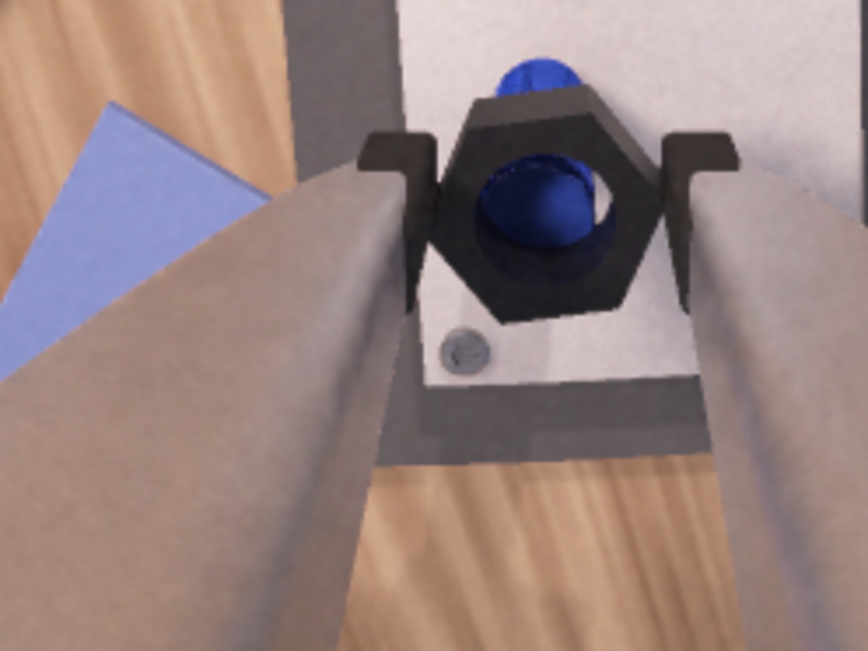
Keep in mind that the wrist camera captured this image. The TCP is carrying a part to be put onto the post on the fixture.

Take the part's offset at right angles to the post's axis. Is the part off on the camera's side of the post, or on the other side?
the camera's side
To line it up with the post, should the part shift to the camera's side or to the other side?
the other side
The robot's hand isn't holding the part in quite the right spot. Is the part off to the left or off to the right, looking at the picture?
It's off to the right.
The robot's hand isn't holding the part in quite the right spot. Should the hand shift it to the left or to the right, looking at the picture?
It should shift it to the left.
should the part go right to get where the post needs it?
no
